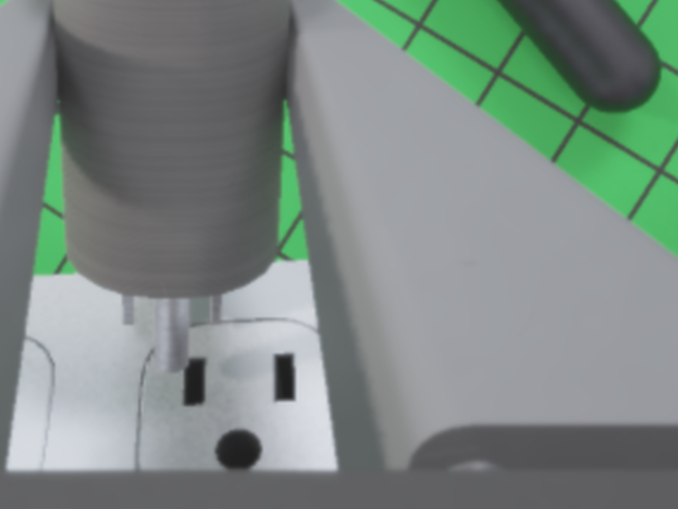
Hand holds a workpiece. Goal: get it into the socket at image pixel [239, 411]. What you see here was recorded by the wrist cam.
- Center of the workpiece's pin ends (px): (171, 335)
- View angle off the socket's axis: 34°
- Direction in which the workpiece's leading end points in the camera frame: [0.00, 0.90, 0.44]
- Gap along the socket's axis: 3.0 mm
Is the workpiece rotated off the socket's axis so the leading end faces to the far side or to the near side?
Near side
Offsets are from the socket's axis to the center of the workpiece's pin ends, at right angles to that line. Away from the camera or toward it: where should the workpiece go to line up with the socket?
Toward it
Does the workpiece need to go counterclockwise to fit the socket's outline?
No
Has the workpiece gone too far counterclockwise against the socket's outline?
Yes
